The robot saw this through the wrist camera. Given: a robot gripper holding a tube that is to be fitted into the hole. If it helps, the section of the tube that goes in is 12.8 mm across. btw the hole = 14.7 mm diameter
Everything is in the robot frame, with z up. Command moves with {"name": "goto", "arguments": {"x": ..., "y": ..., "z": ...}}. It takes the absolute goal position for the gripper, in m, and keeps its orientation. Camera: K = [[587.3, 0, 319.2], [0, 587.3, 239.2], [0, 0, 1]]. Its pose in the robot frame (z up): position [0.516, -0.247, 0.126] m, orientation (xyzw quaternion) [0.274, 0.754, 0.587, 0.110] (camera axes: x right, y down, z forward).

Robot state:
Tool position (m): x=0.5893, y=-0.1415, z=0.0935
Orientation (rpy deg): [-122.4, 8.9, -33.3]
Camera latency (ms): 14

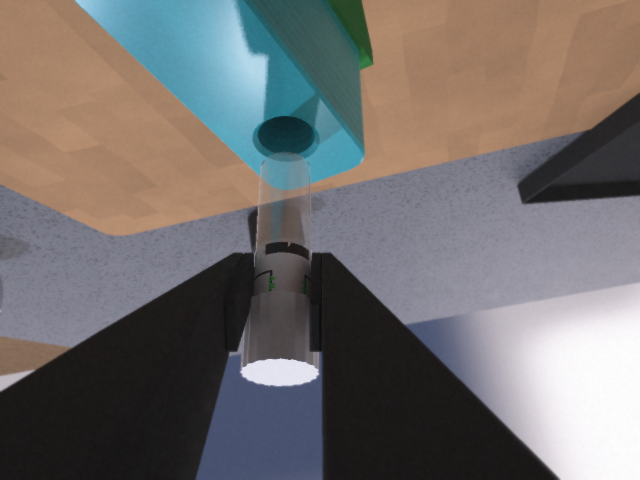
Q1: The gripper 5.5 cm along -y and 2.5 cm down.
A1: {"name": "goto", "arguments": {"x": 0.5893, "y": -0.1965, "z": 0.0685}}

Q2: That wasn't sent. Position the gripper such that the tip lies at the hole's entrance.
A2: {"name": "goto", "arguments": {"x": 0.5884, "y": -0.1408, "z": 0.0861}}

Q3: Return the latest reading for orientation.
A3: [-122.4, 8.9, -33.3]
